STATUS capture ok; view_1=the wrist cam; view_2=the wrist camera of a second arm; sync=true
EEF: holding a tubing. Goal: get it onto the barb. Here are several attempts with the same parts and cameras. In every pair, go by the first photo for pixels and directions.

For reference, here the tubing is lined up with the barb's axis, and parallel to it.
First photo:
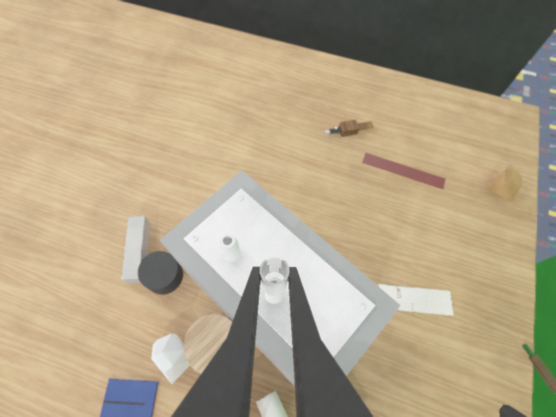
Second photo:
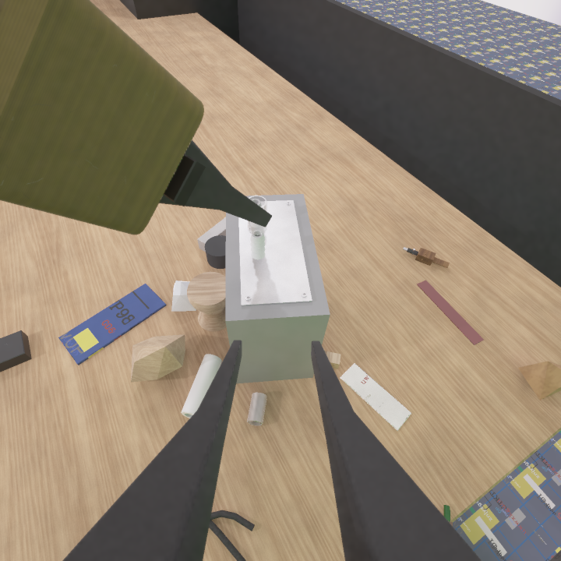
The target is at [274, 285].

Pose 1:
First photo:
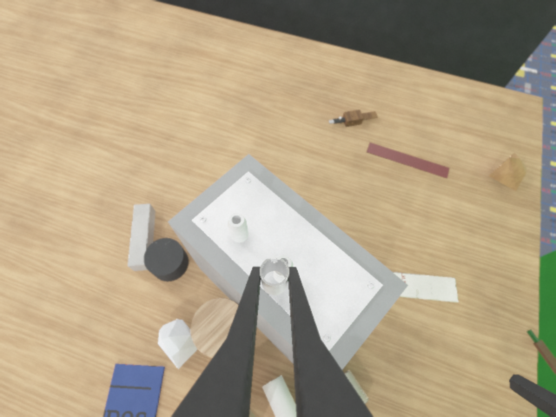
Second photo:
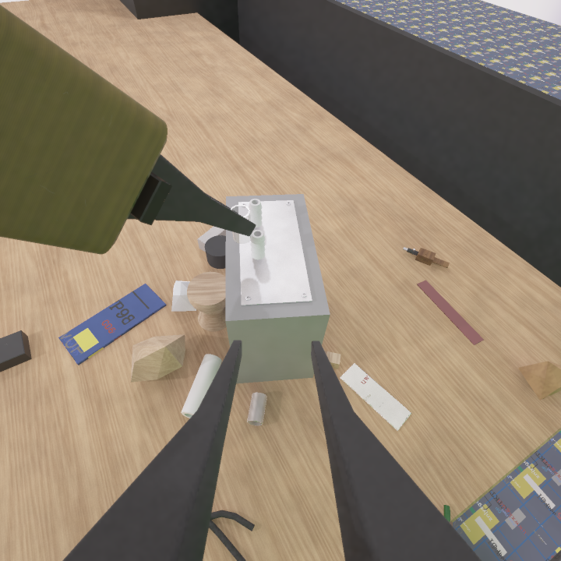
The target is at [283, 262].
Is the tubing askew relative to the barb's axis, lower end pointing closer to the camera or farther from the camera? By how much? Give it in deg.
2 deg farther

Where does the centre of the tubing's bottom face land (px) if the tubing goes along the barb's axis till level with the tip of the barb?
[274, 282]

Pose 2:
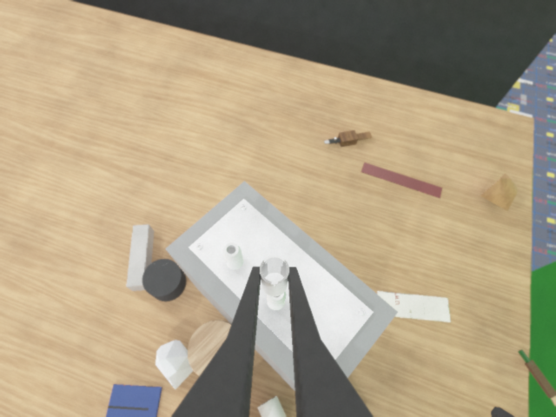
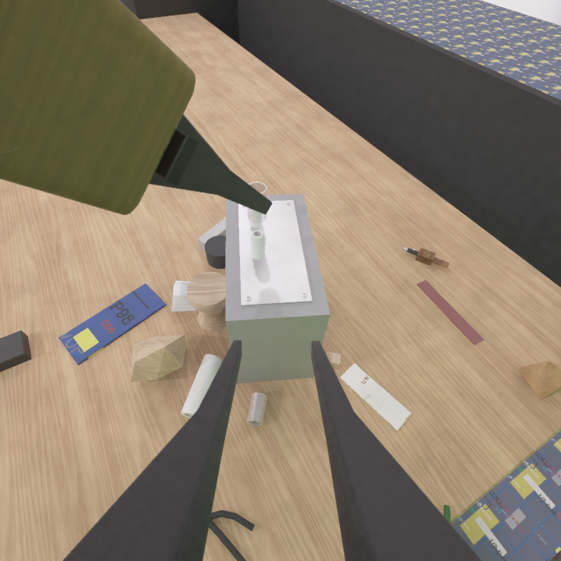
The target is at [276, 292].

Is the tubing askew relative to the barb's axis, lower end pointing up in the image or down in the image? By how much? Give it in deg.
0 deg

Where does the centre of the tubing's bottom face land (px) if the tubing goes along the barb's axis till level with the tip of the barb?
[274, 290]

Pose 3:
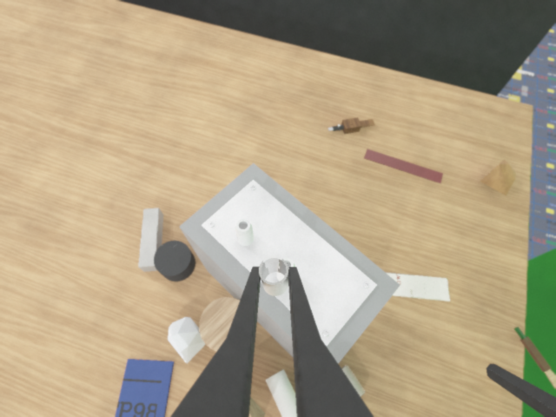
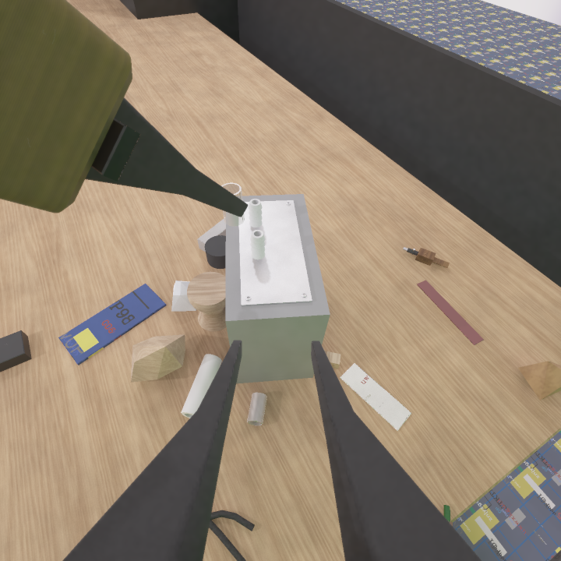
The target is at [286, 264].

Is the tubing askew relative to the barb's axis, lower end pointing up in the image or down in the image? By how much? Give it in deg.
0 deg

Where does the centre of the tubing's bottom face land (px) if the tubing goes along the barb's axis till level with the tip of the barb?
[275, 291]
